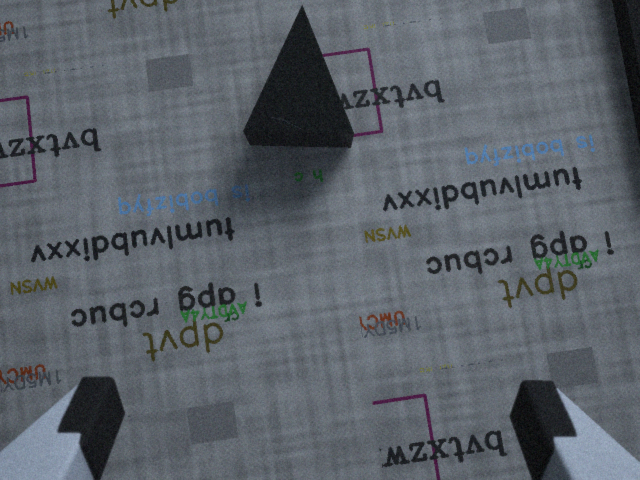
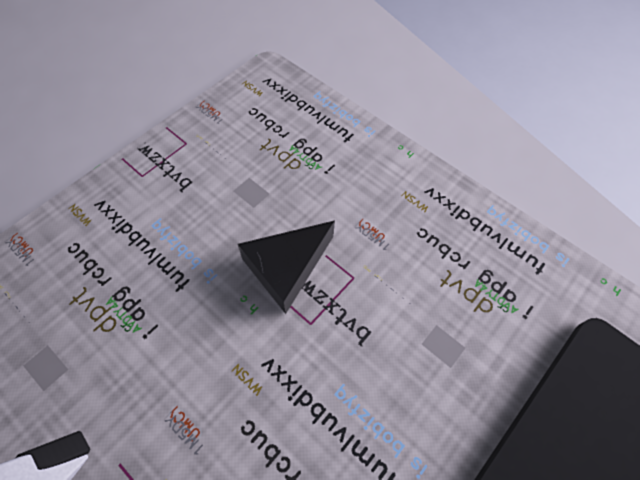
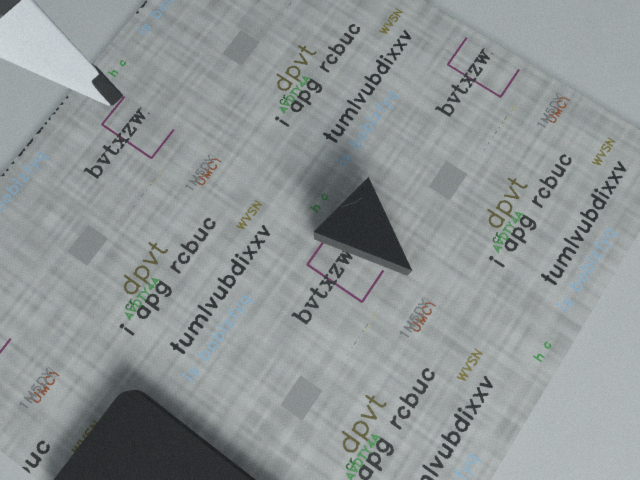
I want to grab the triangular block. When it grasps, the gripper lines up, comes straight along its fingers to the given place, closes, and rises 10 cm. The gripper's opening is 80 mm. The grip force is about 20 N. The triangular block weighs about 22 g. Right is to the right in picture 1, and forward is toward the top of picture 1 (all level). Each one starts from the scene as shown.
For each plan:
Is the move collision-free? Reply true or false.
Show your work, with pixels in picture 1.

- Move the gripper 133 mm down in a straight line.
Path of the gripper's tip: (317, 396) to (318, 337)
Height above the table: 115 mm to -18 mm
After 112 mm, a finger hits the table at (414, 352).
Answer: false

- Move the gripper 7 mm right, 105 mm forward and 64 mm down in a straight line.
Path of the gripper's tip: (317, 396) to (338, 48)
Height above the table: 115 mm to 51 mm
Nothing is in the way.
Answer: true
